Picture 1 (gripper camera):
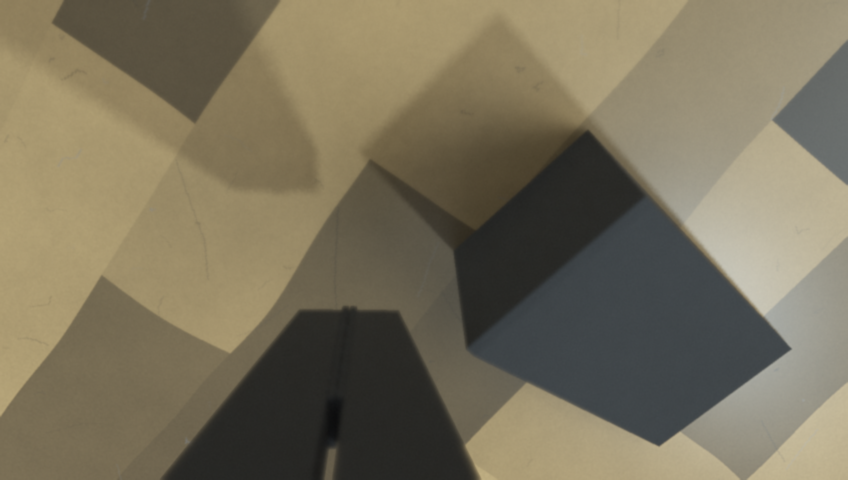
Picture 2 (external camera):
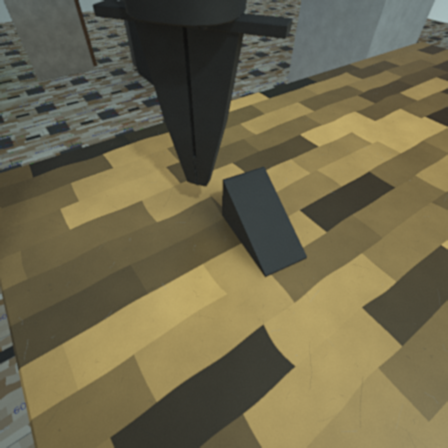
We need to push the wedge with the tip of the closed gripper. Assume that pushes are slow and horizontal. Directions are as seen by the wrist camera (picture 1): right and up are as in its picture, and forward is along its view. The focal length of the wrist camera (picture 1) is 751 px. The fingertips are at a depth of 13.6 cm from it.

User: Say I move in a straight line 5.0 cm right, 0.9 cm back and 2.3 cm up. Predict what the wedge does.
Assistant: It slides, and turns clockwise by about 15° (seen from above).

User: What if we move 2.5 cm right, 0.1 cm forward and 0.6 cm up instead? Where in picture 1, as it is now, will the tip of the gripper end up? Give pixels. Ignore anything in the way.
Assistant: (488, 293)

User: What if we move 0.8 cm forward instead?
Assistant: (354, 323)
